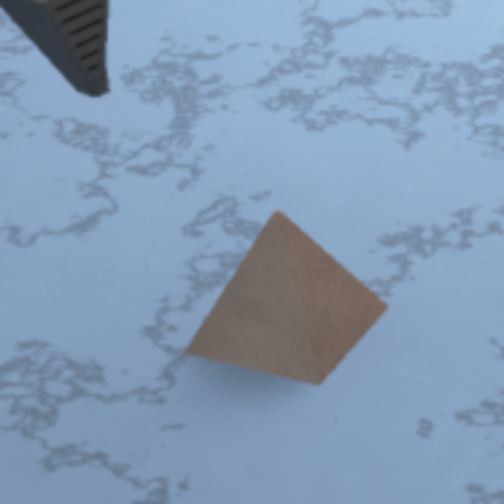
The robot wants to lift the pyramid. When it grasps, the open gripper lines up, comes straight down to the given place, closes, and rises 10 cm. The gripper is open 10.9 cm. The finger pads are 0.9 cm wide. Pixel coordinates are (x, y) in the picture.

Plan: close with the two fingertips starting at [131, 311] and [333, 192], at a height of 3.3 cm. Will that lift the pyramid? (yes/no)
no
